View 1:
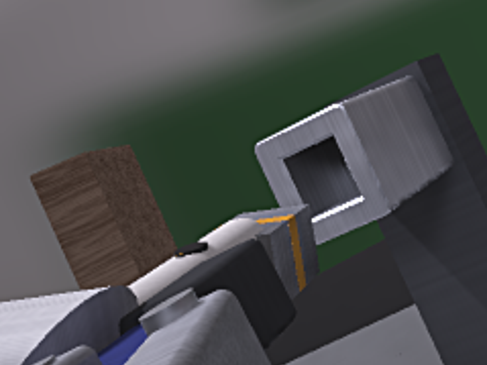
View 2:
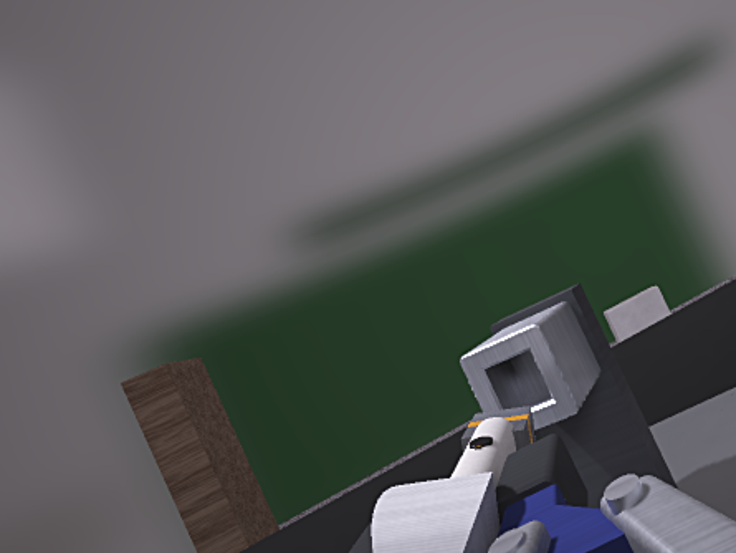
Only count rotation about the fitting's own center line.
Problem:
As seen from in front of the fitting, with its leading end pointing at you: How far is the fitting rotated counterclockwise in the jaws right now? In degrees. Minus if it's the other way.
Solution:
18

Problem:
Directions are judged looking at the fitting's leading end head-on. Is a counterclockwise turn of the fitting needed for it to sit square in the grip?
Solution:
No

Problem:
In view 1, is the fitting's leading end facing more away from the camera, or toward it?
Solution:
Away
